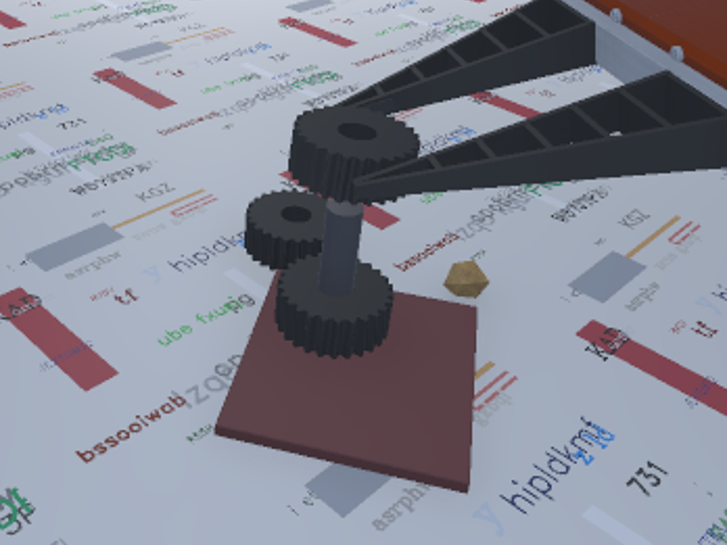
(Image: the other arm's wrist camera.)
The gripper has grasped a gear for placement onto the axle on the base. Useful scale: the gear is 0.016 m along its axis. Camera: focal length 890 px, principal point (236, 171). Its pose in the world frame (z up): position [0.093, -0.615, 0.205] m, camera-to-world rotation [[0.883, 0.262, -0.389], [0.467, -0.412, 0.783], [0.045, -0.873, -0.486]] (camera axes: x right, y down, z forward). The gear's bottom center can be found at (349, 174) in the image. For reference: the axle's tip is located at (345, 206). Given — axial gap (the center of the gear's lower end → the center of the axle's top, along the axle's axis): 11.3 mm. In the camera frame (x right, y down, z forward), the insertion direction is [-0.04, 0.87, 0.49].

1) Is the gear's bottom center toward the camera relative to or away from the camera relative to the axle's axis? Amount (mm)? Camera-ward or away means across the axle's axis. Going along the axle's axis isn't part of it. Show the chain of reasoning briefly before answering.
Bottom at (349, 174), axle at (345, 206)
Gap along the axis ≈ 11.3 mm
Pushed straight on, it lands at (345, 203)
Its miss has a component of 2.5 px away from the camera
Scale that way ≈ 1.53 px/mm
Offset = 2.5 / 1.53 = 1.6 mm
=> 1.6 mm away

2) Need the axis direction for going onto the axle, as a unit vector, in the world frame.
[0.00, 0.00, -1.00]

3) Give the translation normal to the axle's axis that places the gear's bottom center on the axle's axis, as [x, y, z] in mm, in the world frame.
[0.4, -1.6, 0.0]

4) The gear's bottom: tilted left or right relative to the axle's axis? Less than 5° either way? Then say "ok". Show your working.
Bottom at (349, 174)
10 mm back along its center line: (354, 147)
If it were straight, that would be at (352, 147)
The difference has a component of 1.6 px right
At about 3.14 px/mm, that's 1.6 / 3.14 = 0.5 mm
Its rear end leans asin(0.5 / 10) = 3° that way, so its bottom points left
=> ok

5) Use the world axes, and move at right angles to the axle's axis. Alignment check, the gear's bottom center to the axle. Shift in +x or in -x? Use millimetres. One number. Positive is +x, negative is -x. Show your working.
Move right ≈ -0.1 mm, along [0.95, 0.31, 0.00]
Move away from the camera ≈ -1.7 mm, along [-0.31, 0.95, 0.00]
x: -0.1 × 0.95 + -1.7 × -0.31 = 0.4 mm
=> 0.4
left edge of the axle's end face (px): (326, 203)
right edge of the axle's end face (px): (364, 208)
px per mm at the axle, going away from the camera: 1.5
